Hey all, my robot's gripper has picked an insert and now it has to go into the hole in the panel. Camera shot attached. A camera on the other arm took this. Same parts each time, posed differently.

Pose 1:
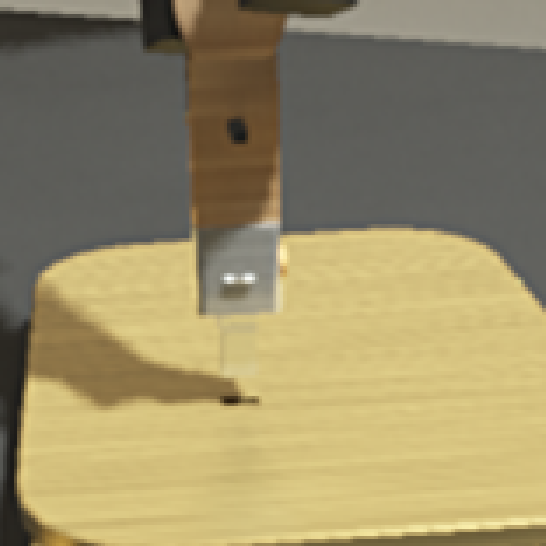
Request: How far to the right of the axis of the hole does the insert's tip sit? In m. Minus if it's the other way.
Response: 0.0000
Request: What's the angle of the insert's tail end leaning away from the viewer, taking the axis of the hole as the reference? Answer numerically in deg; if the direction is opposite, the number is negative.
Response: 0
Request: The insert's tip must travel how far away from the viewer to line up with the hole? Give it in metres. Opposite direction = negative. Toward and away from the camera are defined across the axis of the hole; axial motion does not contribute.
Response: +0.0001
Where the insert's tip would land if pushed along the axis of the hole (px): (240, 400)
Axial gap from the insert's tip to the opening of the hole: 0.0041 m

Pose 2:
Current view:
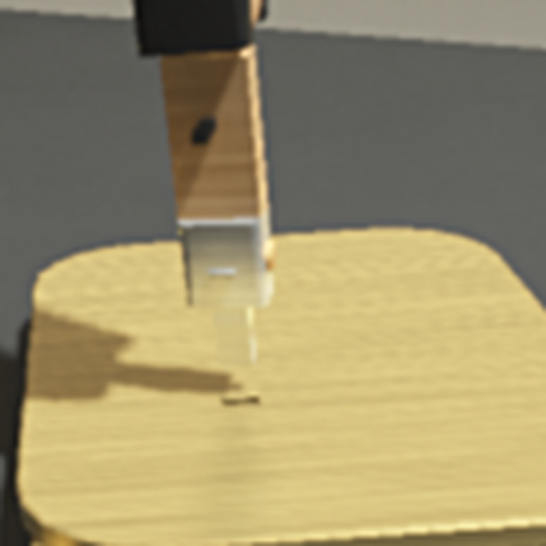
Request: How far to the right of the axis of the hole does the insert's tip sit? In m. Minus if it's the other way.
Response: -0.0002
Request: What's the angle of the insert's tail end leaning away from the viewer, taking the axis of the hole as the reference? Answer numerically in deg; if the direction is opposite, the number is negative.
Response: -3
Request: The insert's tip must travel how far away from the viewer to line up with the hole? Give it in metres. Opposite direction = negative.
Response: -0.0035
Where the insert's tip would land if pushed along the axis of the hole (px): (238, 389)
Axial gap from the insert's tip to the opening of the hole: 0.0044 m

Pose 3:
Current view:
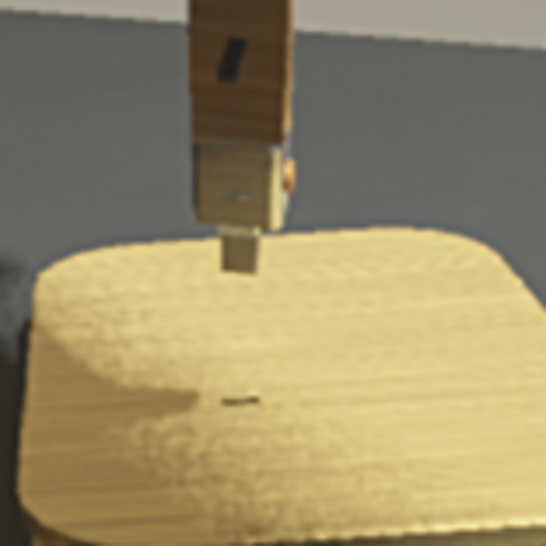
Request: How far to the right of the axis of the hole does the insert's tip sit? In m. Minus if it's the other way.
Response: +0.0004
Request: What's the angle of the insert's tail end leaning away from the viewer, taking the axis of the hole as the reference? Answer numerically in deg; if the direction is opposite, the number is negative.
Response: -22
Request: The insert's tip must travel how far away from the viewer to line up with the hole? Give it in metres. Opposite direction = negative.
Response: +0.0024
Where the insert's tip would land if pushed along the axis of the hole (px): (243, 407)
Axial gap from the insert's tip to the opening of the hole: 0.0203 m

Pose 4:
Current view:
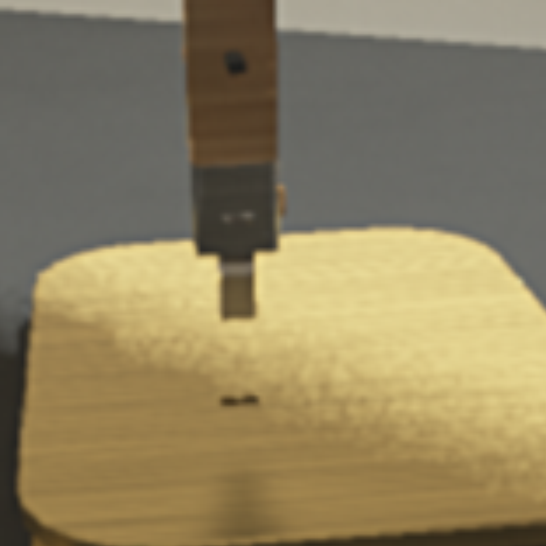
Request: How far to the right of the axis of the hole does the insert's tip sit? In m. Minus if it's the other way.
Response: 0.0000
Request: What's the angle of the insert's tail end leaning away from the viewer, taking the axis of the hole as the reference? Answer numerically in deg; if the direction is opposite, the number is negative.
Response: 0
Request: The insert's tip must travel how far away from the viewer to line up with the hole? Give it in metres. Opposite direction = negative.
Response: 0.0000
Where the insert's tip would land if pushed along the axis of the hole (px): (240, 400)
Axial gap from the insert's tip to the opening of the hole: 0.0124 m

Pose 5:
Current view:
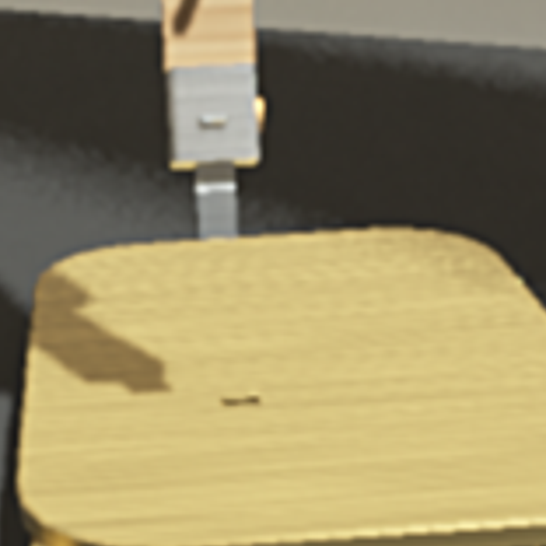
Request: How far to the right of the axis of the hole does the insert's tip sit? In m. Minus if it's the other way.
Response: -0.0023
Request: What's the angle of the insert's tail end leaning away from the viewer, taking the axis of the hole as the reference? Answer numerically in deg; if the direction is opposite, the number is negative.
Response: +21
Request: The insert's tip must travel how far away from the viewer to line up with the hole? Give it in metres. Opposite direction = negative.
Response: +0.0022
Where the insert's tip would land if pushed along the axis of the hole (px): (223, 407)
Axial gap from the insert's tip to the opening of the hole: 0.0242 m

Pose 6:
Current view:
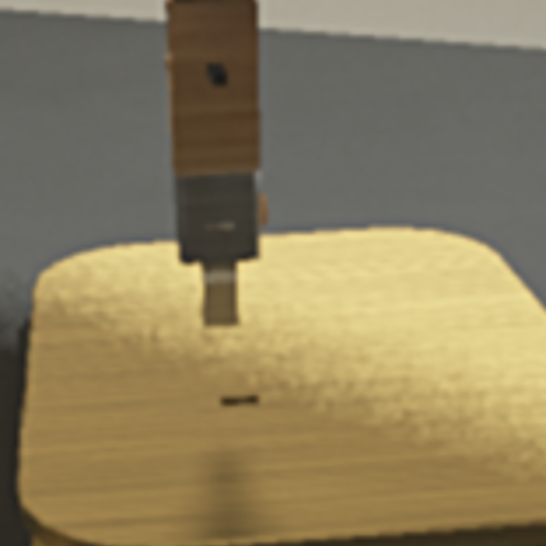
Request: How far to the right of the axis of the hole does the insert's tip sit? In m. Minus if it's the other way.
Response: -0.0024
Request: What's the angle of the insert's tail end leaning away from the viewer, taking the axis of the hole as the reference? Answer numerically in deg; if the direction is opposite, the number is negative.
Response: 0
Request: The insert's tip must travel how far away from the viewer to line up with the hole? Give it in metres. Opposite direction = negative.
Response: -0.0019
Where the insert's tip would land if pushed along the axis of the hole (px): (223, 394)
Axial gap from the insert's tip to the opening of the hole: 0.0107 m

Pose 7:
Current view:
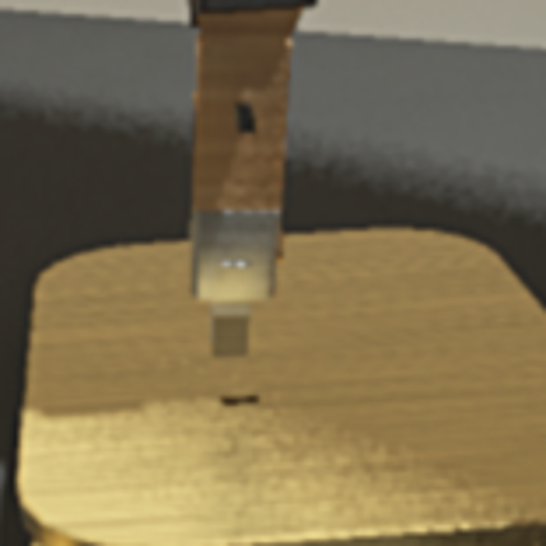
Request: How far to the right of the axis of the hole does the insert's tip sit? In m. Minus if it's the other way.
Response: -0.0014
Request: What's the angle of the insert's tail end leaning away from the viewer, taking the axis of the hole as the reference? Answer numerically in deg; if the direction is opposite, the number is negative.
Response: -5
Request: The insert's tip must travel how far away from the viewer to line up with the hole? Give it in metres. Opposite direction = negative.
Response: -0.0009
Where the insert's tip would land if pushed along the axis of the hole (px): (230, 397)
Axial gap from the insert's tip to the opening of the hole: 0.0068 m

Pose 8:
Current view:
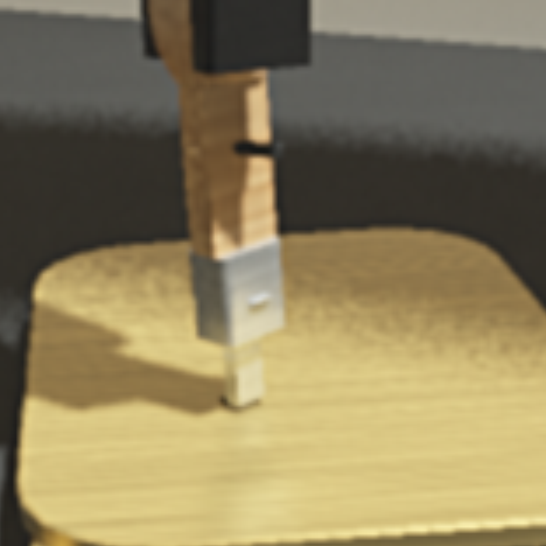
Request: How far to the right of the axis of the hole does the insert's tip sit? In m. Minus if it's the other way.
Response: +0.0007
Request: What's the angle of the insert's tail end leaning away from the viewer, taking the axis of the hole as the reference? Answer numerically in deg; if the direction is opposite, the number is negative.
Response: +2
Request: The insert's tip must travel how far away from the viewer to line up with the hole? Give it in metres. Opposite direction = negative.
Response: +0.0020
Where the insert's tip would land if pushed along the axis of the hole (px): (245, 405)
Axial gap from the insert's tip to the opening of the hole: 0.0010 m
